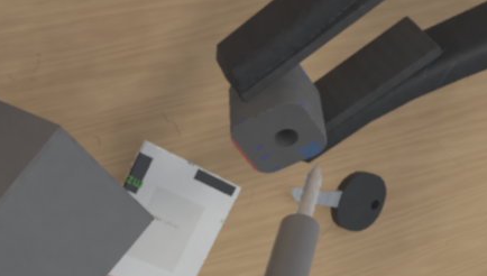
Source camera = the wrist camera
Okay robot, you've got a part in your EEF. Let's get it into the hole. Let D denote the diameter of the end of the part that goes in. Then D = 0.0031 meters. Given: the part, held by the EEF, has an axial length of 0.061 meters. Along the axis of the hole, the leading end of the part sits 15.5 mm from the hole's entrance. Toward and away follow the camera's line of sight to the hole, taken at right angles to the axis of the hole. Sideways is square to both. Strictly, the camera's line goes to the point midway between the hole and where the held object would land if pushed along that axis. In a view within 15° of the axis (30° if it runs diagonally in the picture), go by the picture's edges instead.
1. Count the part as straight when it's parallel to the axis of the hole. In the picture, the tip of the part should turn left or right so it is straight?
left
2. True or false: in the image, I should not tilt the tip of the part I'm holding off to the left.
False
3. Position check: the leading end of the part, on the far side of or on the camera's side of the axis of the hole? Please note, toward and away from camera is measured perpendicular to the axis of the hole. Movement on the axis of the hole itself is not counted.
Camera's side
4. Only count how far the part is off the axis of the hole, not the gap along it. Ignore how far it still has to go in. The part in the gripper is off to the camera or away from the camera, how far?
To the camera, 6 mm.
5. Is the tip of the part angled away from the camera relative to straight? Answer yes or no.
yes
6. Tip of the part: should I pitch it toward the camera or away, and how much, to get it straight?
Toward, 9°
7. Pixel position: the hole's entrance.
x=286, y=138
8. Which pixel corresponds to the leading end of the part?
x=317, y=164
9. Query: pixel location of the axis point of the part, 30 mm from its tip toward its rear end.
x=289, y=265
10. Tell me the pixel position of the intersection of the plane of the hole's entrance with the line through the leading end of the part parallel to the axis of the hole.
x=310, y=114
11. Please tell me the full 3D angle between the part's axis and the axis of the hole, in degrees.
16°
